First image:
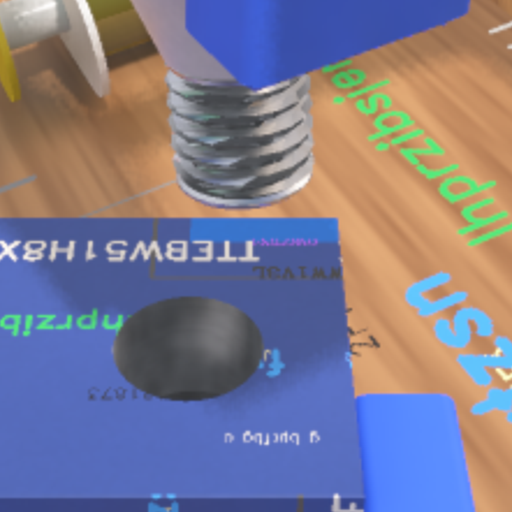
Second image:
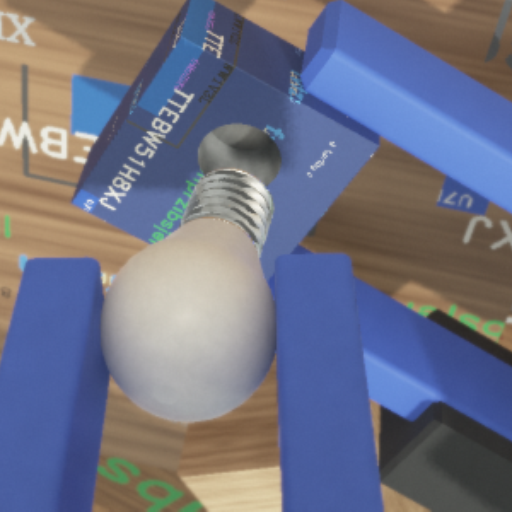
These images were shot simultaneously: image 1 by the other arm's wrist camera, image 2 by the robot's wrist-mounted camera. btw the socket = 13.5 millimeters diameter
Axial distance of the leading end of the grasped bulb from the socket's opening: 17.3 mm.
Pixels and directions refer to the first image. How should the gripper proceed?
Swing the grasped bulb's rear end 4° right and 6° to the near side, pivoting on its leading end. Shift the grasped bulb 5.0 mm left and 1.9 mm to the near side. Then guide it straight in.
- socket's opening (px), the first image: (188, 346)
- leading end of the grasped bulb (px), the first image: (244, 175)
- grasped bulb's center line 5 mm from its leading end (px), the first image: (241, 123)
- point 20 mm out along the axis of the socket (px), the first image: (184, 163)
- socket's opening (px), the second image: (239, 158)
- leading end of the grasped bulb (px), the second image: (234, 199)
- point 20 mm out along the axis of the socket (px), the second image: (227, 240)
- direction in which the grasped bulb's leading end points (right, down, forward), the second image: [0.24, -0.47, 0.85]
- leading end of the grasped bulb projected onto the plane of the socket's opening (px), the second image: (244, 131)
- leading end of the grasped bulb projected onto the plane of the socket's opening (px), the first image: (244, 331)

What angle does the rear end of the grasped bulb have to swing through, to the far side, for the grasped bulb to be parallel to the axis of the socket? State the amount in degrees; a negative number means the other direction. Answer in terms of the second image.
-1
